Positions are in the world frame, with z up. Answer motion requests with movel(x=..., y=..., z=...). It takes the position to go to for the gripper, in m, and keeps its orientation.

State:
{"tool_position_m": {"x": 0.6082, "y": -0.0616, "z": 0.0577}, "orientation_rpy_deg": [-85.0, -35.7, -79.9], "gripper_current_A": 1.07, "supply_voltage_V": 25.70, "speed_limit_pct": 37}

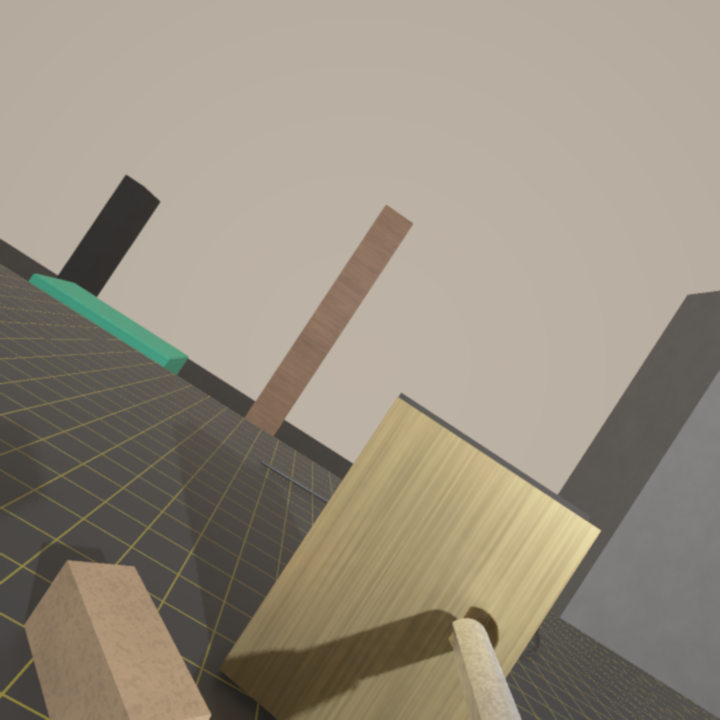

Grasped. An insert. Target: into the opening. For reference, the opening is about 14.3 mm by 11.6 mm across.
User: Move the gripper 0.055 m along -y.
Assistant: movel(x=0.6082, y=-0.1166, z=0.0577)
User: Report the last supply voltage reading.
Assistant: 25.70 V
